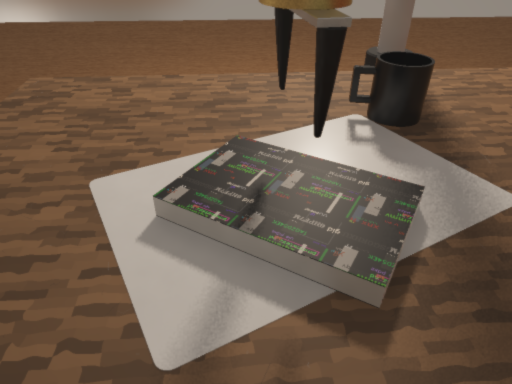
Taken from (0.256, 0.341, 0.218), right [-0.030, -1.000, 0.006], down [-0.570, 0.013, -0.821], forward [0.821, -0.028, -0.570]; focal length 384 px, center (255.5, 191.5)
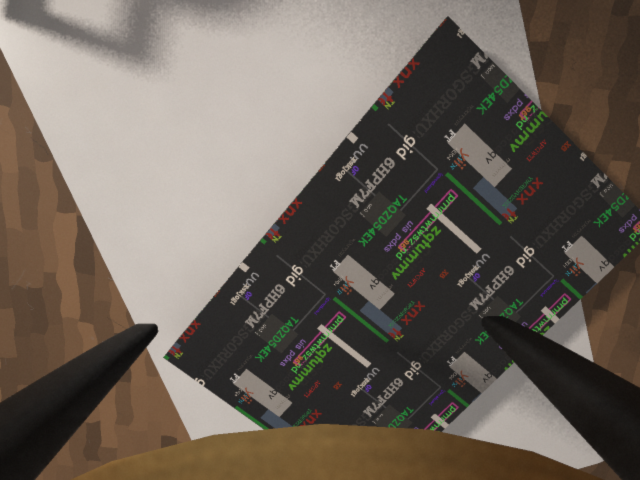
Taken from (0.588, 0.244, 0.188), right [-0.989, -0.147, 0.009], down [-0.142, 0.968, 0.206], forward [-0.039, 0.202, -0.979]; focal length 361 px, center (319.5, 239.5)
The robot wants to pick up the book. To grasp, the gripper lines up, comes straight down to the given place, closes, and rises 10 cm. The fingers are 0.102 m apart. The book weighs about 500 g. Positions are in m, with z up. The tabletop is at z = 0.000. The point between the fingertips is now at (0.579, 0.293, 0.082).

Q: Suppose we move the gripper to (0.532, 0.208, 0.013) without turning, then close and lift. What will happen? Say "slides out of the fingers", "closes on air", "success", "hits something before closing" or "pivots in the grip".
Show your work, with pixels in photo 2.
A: Open fingertips: (336, 105) and (557, 101)
Their height above the table: 0.013 m
Way in: clear.
The fingers overlap it by 0.010 m from their tips.
They meet a corner or a slope.
That's too steep for friction to hold.
Answer: slides out of the fingers
